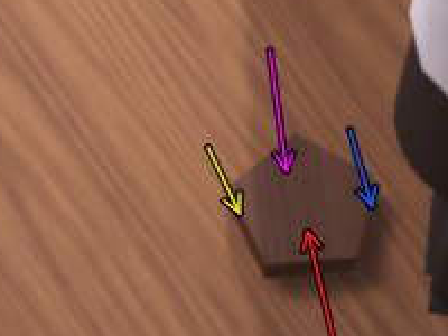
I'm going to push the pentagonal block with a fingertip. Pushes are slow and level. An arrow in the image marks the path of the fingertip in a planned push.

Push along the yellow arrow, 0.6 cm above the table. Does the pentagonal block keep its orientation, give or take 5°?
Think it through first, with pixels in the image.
The push goes from (207, 146) to (239, 212).
In the image, it goes mostly down.
The center of mass is at (302, 210).
The push's line passes left of the center of mass.
Pushing down, left of the center of mass, turns it counterclockwise.
Answer: No
